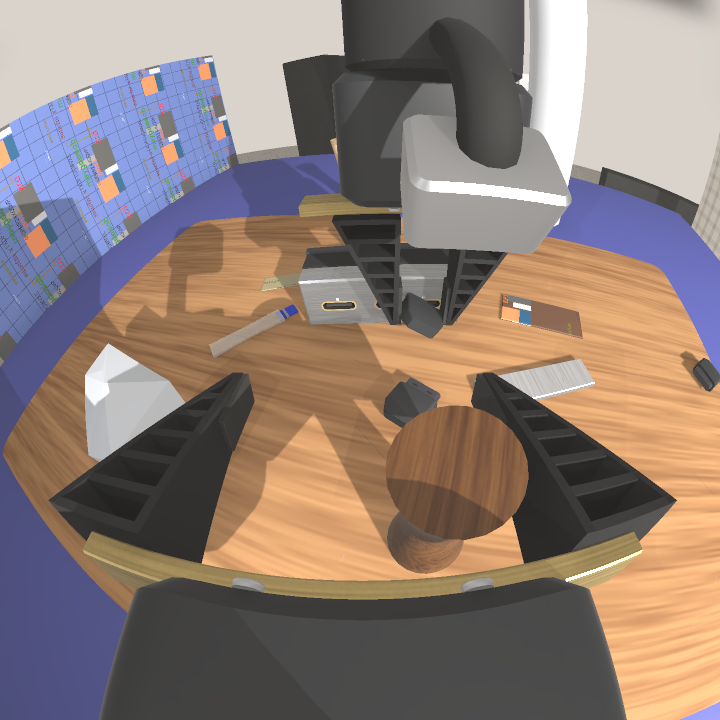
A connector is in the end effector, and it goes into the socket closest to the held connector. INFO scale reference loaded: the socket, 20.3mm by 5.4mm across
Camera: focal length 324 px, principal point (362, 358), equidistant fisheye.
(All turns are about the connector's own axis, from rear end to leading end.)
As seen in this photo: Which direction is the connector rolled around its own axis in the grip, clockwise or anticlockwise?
clockwise
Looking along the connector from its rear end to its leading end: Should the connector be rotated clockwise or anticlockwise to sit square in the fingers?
anticlockwise
